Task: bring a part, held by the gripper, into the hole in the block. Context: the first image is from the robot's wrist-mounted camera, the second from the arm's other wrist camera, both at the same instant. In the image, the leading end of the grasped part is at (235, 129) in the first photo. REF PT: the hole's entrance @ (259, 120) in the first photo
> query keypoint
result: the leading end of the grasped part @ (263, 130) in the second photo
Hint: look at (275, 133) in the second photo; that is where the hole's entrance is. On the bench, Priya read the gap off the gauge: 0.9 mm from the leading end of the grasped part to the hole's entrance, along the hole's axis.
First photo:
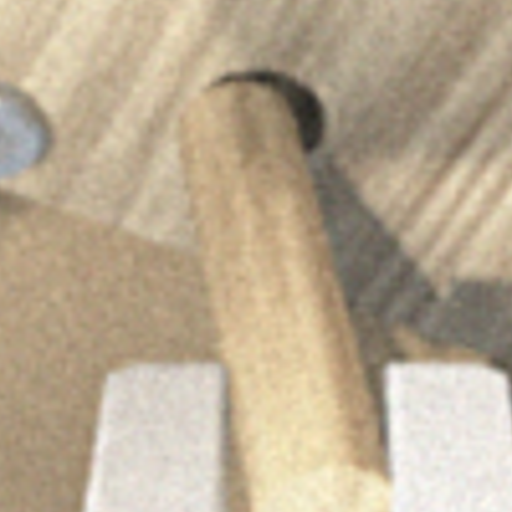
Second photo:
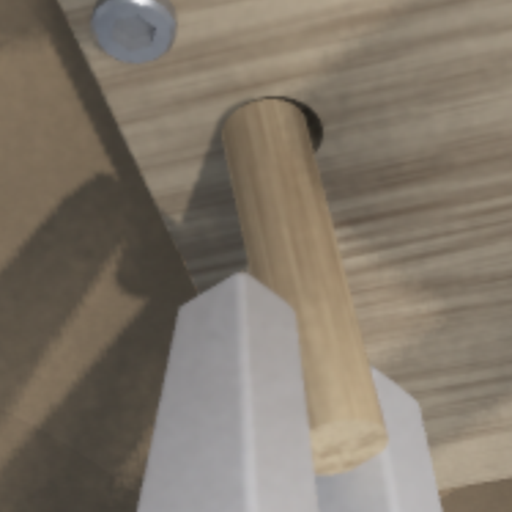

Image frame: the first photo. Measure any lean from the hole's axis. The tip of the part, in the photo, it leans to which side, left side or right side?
left

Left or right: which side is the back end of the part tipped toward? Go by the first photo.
Right

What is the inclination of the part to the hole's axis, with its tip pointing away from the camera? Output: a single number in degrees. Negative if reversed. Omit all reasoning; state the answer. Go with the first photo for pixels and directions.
4.6

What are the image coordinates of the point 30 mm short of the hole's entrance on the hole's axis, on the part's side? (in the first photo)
(241, 503)

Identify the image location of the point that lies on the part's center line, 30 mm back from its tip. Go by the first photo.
(319, 484)

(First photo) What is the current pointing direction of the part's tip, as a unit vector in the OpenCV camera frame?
[-0.17, -0.67, 0.72]

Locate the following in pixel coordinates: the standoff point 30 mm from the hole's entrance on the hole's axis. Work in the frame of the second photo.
(275, 404)

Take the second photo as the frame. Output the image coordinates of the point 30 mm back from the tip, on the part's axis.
(333, 421)

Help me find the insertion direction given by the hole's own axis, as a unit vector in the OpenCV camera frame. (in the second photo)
[-0.01, -0.73, 0.69]

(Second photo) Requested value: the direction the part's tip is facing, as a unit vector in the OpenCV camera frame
[-0.19, -0.78, 0.60]

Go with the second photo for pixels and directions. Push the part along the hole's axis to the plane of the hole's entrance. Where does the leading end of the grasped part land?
(263, 123)

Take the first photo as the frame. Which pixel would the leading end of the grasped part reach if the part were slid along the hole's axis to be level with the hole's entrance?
(235, 120)

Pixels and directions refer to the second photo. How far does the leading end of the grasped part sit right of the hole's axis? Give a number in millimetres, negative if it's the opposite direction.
-1

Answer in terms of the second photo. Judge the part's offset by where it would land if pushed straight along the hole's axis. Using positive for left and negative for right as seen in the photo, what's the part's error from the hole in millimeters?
+1 mm

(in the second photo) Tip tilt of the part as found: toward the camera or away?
As found, the tip is tilted 5.4° toward the camera.

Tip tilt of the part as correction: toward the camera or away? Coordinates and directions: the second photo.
As correction, the tip should be tilted 5.4° away from the camera.

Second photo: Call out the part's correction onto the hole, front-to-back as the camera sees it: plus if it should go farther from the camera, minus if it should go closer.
+1 mm

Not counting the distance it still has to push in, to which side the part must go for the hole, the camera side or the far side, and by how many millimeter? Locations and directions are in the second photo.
To the far side, 1 mm.
